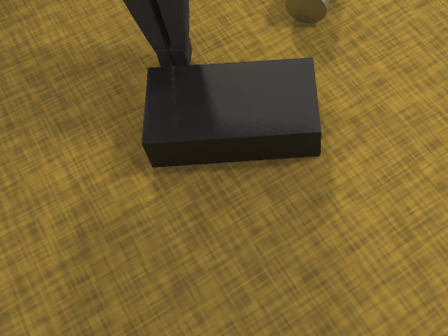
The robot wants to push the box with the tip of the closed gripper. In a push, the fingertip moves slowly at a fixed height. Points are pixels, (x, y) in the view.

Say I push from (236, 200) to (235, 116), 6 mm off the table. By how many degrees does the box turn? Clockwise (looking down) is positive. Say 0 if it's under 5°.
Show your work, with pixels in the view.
In the view, it goes mostly up.
The center of mass is at (233, 111). Projected to the push's height, it's at (235, 119).
The push's line passes through the center of mass.
Pushing up, through the center of mass, slides it with almost no turn.
Answer: 0
